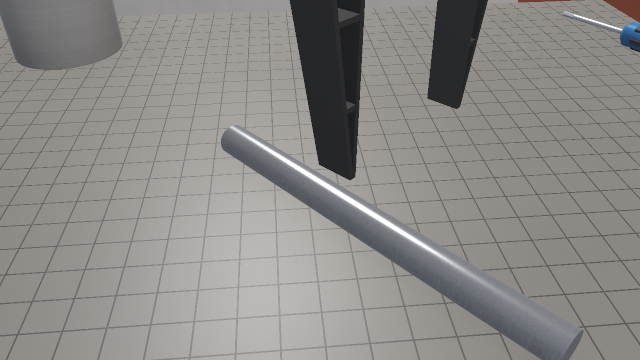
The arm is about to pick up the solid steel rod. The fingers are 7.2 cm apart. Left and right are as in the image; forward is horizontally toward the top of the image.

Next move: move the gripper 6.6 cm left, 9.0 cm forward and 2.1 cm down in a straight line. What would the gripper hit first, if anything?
Nothing
